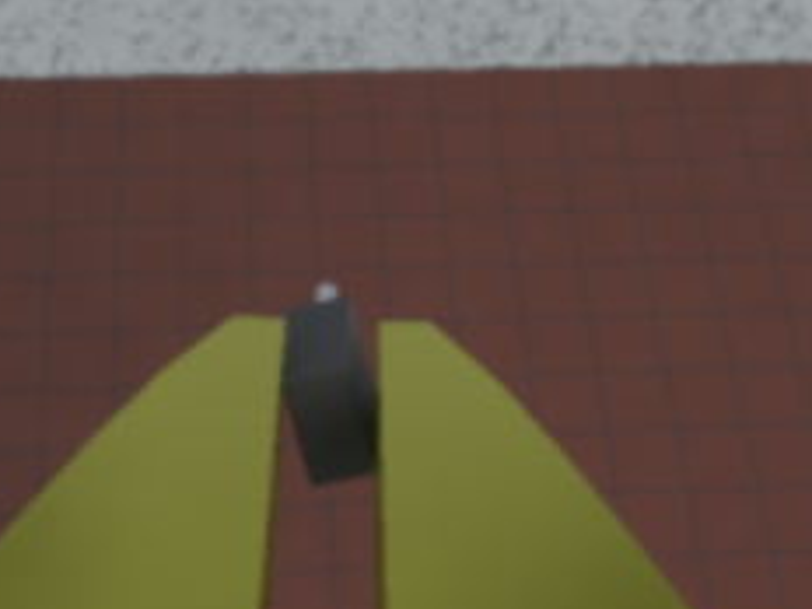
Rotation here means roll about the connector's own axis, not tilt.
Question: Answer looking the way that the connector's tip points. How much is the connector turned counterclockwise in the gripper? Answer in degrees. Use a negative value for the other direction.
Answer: 16

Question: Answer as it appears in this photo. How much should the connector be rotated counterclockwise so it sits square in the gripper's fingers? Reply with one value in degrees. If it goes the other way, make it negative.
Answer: -16
